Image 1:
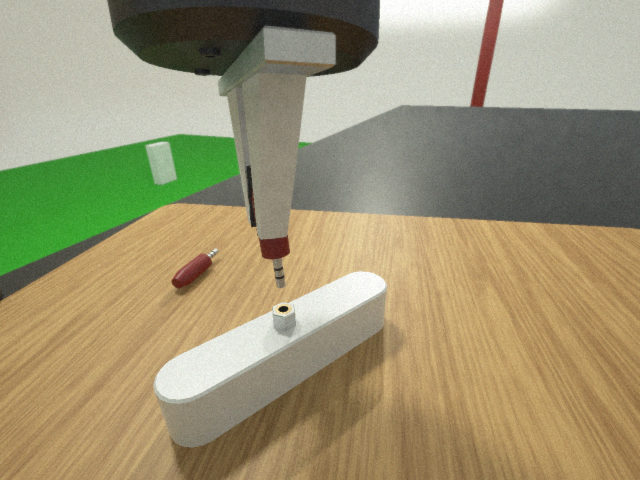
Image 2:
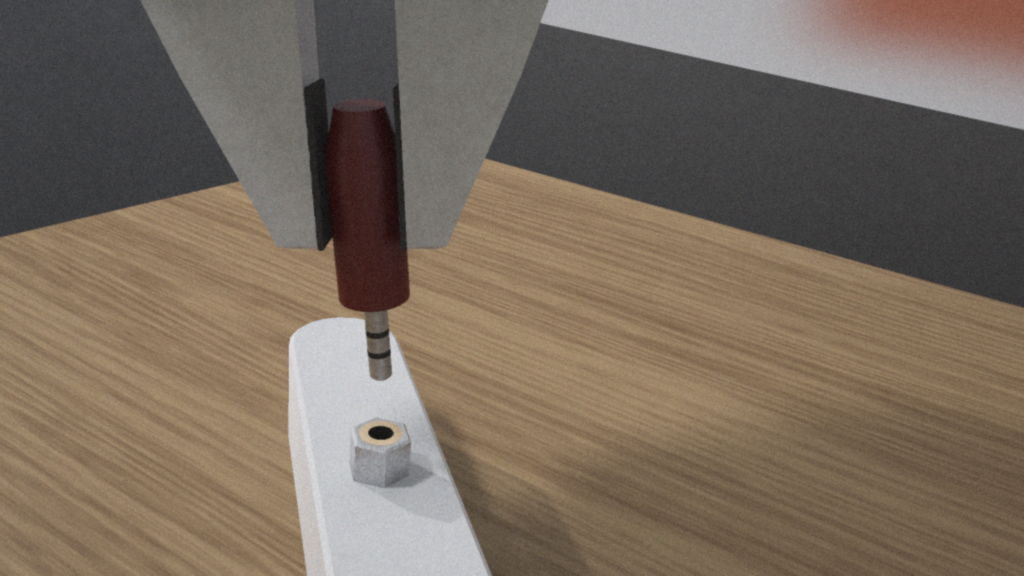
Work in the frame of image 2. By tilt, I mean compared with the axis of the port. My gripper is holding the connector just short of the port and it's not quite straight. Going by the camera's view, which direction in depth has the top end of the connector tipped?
Toward the camera
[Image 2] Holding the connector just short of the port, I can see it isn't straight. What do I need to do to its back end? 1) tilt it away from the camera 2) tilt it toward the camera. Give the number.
1
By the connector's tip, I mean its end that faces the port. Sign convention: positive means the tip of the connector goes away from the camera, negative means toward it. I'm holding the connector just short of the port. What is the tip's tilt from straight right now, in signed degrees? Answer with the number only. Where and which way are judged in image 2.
2
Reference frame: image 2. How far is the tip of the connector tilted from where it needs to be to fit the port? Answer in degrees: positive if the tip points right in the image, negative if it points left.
+7°
